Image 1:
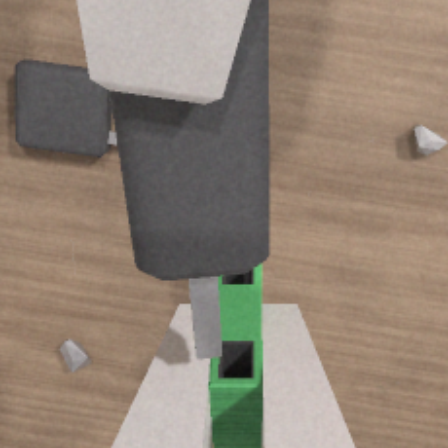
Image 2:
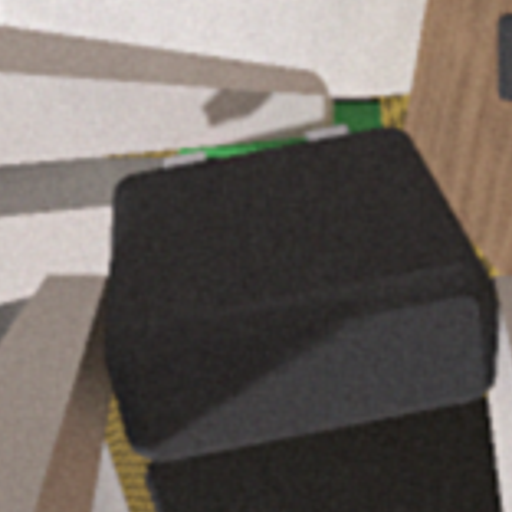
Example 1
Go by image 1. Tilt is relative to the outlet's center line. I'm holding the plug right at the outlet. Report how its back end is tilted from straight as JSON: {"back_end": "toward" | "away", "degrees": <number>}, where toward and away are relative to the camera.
{"back_end": "away", "degrees": 8}

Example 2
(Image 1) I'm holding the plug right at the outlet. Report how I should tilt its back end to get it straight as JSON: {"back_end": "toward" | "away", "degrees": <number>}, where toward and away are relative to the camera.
{"back_end": "toward", "degrees": 8}

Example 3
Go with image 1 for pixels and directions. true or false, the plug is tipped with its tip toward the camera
true

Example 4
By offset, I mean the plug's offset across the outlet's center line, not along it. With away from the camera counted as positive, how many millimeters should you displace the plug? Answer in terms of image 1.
3.2 mm

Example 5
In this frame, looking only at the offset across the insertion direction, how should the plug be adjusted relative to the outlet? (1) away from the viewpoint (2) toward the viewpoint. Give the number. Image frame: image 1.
1

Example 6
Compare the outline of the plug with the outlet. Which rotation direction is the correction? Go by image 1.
Clockwise

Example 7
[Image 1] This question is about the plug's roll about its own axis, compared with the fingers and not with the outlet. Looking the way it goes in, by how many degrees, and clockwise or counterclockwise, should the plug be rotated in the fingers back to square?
It should be rotated 8° clockwise back to square.

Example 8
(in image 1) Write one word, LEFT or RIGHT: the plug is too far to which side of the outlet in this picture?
LEFT
